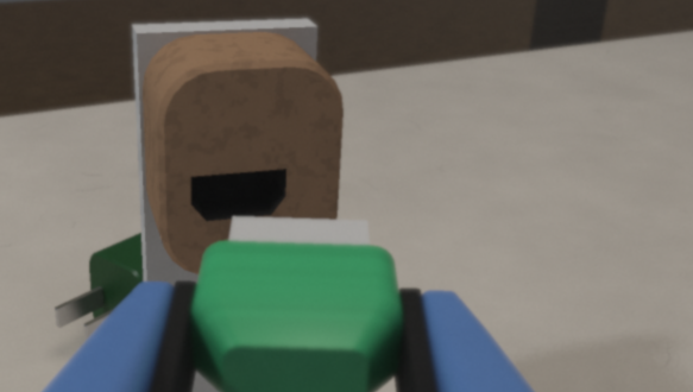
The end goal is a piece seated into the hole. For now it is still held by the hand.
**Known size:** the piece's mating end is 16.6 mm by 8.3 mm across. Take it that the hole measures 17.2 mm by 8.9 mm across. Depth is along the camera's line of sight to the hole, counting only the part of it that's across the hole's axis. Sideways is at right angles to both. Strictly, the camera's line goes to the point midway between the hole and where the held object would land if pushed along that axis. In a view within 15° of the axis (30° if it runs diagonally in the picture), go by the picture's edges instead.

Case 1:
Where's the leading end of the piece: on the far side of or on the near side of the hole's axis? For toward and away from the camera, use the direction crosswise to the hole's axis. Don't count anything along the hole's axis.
Near side

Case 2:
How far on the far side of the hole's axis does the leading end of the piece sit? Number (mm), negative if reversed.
-13.1

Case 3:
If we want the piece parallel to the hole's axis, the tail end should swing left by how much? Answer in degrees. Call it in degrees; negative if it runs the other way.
-17.1

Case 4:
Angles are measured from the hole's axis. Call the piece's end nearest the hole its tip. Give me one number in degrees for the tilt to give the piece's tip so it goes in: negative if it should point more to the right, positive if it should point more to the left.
+17.1°
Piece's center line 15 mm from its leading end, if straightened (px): (337, 307)
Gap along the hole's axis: 45.0 mm
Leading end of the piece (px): (299, 246)
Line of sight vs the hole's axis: 27.7°

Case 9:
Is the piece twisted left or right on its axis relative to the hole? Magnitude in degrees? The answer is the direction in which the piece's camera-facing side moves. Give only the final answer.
1.0° left

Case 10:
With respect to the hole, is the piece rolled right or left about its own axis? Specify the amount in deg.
1.0° left
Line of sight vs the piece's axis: 31.7°
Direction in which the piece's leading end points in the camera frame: [0.02, -0.48, 0.88]
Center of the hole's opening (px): (239, 195)
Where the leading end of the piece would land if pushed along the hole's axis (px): (224, 125)
